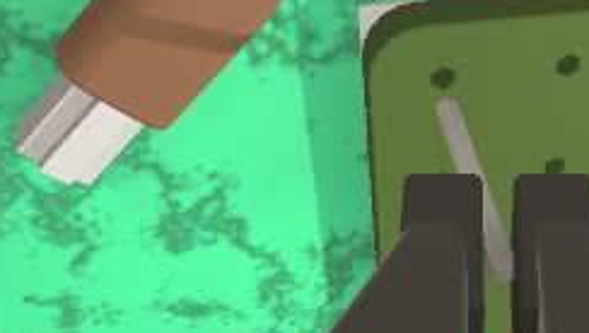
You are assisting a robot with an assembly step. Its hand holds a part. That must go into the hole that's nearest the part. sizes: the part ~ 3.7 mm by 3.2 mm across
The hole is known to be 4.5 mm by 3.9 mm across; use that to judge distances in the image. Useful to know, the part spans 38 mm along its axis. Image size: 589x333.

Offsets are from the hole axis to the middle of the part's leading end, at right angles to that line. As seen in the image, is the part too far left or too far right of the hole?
Too far left
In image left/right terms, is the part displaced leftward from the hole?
Yes
